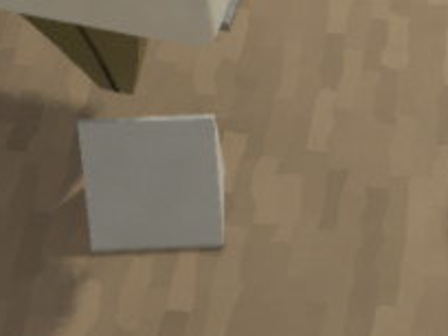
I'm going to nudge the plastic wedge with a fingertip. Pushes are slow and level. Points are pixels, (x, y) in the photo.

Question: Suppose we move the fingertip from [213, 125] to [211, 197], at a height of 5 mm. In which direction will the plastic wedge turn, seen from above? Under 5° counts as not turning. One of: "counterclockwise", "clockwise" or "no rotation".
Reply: clockwise
